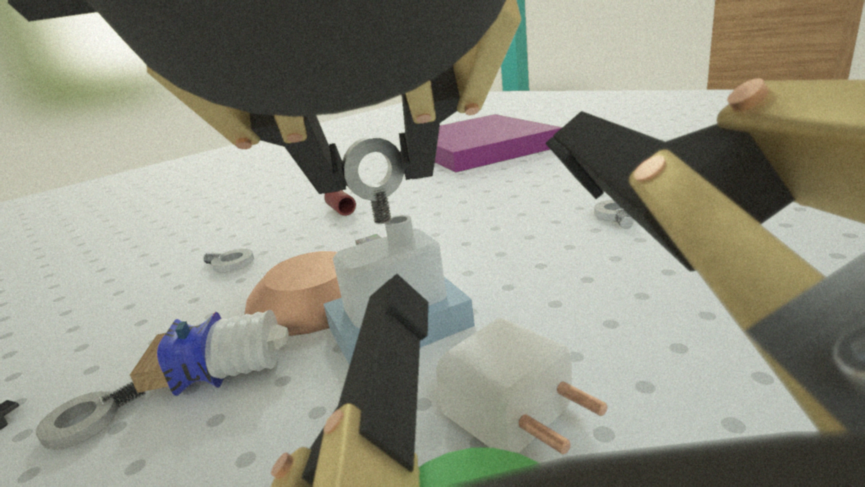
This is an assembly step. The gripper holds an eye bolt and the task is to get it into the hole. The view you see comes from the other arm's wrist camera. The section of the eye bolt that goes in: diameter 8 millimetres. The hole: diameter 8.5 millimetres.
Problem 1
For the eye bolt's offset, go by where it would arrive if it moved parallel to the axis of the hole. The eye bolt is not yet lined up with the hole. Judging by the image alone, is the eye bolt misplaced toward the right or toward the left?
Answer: Toward the left
